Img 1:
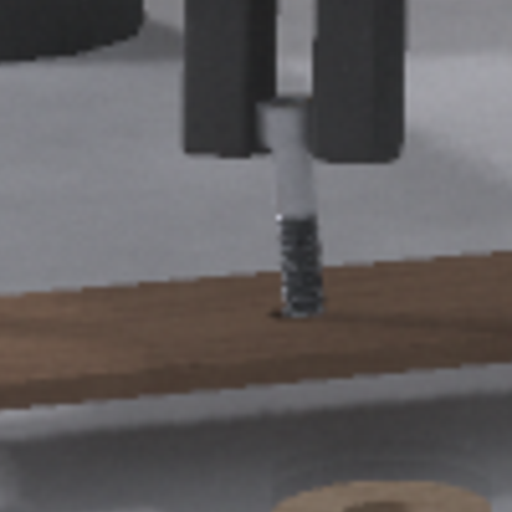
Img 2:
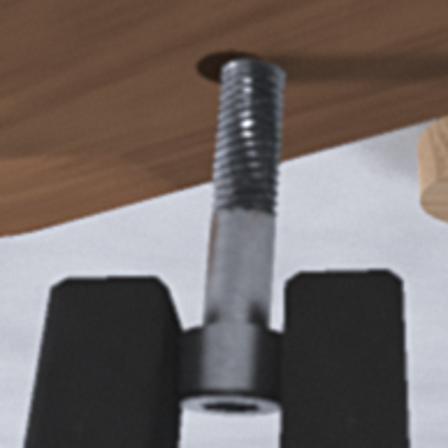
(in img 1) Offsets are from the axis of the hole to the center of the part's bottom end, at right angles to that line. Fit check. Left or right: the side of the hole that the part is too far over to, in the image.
Right

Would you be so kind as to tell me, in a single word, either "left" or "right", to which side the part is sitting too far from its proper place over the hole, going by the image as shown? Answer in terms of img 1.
right

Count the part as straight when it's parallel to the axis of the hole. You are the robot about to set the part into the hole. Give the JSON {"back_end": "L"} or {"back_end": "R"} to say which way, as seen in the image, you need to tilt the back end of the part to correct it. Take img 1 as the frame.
{"back_end": "R"}

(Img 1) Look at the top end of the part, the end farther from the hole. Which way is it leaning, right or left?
Left

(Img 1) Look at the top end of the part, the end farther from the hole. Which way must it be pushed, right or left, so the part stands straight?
Right

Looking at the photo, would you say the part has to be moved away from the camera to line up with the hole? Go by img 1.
Yes

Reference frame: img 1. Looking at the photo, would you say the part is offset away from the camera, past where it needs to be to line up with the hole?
No
